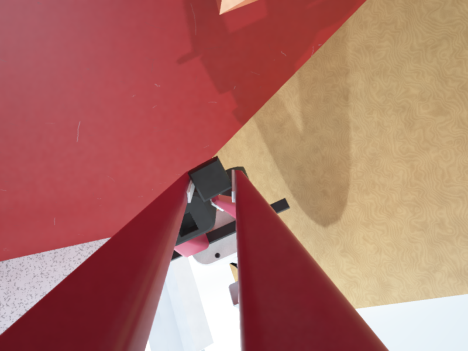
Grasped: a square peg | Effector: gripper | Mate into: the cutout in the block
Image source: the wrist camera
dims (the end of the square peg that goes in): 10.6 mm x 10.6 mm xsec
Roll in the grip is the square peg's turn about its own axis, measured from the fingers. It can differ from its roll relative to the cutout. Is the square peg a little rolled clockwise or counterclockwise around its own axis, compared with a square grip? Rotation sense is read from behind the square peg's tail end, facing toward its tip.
counterclockwise

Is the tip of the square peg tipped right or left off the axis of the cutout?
left

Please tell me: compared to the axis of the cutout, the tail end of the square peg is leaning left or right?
right
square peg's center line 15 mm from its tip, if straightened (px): (208, 177)
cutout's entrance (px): (185, 224)
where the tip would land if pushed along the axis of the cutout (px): (210, 169)
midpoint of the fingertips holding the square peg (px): (214, 174)

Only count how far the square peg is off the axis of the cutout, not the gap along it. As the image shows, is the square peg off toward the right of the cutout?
Yes

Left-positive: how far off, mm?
-4.2 mm

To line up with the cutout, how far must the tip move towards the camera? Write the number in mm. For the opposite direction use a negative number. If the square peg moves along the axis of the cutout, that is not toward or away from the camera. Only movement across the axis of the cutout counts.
-34.6
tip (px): (210, 170)

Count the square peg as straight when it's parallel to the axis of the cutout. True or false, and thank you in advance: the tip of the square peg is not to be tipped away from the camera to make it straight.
True

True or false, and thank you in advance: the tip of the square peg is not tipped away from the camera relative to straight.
False
